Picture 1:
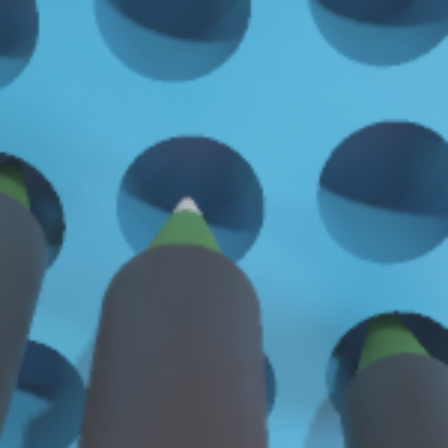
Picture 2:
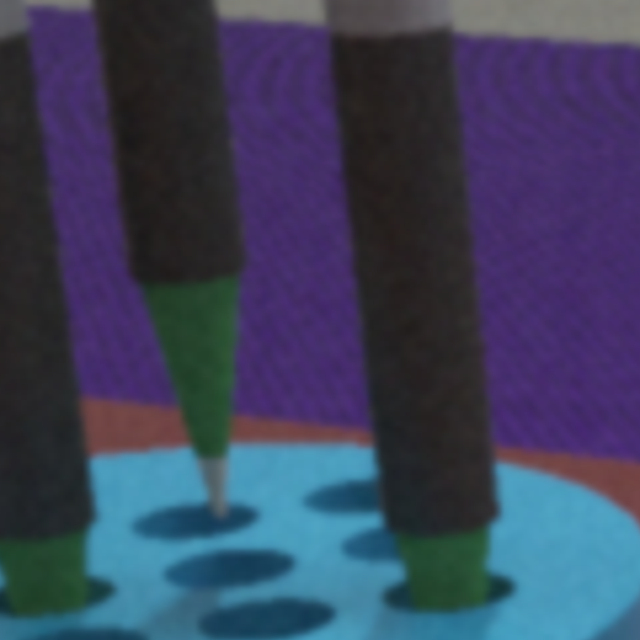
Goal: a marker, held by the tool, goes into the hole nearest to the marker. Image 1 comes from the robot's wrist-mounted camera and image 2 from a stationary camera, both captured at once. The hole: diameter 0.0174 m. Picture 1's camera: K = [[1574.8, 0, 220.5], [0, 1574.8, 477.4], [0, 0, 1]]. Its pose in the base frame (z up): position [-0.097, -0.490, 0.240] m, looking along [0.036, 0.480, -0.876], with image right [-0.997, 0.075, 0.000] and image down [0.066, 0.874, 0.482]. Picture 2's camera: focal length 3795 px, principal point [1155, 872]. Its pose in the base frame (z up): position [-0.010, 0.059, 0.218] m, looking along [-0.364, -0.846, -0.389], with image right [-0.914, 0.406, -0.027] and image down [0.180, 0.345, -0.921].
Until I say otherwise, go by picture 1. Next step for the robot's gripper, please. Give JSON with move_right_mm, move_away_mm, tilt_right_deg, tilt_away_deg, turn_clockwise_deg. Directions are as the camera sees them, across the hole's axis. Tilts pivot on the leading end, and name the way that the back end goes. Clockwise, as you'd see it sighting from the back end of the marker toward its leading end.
{"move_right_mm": 0.4, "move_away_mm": 2.7, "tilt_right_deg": 0, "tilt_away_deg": 0, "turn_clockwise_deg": 0}
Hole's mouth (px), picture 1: [190, 208]
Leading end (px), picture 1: [187, 204]
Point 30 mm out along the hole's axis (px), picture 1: [185, 307]
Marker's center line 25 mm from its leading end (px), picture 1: [182, 288]
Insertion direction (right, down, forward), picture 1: [0.00, -0.48, 0.88]
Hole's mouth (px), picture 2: [230, 568]
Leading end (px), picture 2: [219, 514]
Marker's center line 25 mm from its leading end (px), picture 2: [195, 329]
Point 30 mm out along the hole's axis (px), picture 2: [201, 347]
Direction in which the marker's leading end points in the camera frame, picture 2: [0.03, 0.92, 0.39]
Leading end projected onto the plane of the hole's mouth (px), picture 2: [225, 562]
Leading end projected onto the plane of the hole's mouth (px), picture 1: [188, 185]
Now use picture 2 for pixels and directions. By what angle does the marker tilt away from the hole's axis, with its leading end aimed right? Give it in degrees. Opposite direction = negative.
0.0
